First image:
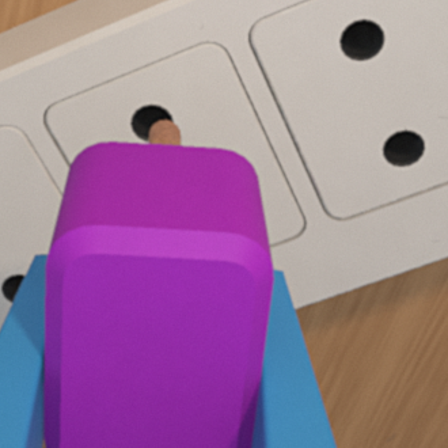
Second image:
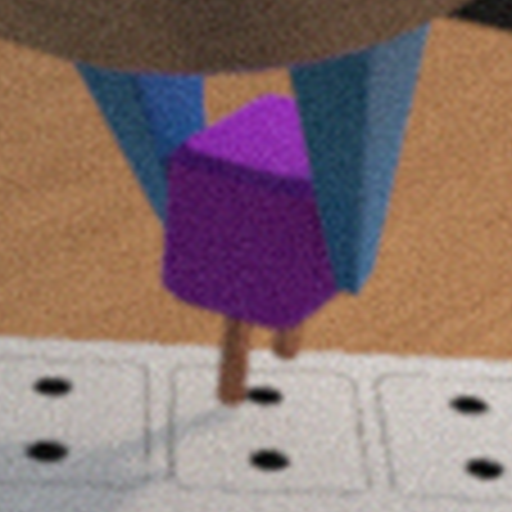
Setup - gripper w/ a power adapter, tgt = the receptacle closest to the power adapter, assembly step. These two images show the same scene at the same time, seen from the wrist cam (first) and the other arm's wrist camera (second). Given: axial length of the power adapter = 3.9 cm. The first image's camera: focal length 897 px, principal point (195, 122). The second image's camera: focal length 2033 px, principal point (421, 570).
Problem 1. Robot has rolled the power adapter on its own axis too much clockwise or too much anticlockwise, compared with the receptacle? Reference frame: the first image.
clockwise
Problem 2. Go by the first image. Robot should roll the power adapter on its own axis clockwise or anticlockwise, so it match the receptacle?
anticlockwise
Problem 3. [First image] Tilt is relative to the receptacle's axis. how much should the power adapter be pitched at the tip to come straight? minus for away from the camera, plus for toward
+3°
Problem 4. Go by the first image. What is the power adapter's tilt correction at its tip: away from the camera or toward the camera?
The tip needs 3° toward the camera.
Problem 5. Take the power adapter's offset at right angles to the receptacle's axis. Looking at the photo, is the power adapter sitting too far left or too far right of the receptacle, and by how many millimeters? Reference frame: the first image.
Too far left, 2 mm
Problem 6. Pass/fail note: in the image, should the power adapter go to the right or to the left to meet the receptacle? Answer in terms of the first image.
To the right
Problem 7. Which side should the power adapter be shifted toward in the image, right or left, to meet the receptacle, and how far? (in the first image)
Right, 2 mm
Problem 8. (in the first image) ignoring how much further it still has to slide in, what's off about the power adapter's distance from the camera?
it's too close
